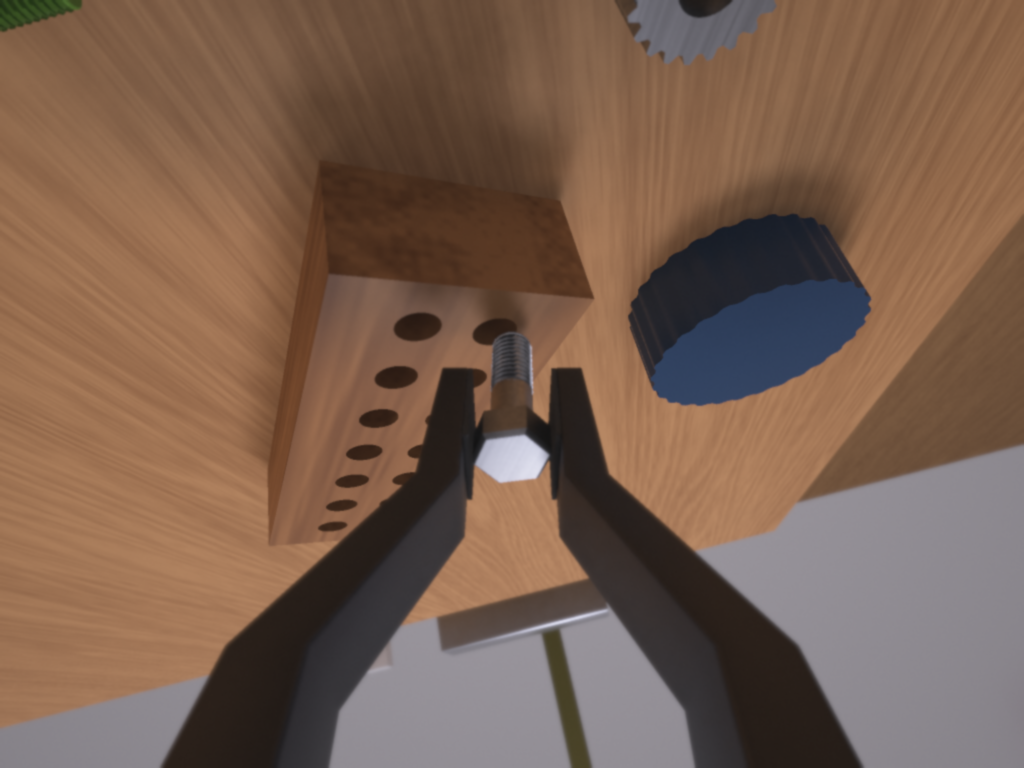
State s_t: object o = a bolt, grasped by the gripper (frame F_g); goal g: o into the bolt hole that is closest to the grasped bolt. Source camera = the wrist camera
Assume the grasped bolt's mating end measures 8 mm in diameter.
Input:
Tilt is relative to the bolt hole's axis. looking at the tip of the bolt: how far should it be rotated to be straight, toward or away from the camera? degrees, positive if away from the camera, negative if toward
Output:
-20°

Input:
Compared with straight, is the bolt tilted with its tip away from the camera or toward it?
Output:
It's tilted with its tip away from the camera.

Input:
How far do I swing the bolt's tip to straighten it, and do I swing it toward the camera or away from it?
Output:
20°, toward the camera

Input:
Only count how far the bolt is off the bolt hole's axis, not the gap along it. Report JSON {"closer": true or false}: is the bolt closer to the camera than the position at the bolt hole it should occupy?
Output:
{"closer": false}

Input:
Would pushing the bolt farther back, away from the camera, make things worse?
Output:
Yes

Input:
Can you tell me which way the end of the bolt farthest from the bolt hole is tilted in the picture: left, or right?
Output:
Left

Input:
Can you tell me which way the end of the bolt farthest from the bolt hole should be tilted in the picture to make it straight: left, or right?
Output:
Right

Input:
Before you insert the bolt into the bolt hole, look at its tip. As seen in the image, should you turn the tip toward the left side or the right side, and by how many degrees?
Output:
The left side, 9 degrees

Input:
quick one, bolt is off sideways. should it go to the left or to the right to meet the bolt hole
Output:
to the left

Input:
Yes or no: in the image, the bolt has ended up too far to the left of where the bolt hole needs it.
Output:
No

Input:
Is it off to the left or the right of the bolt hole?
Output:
right
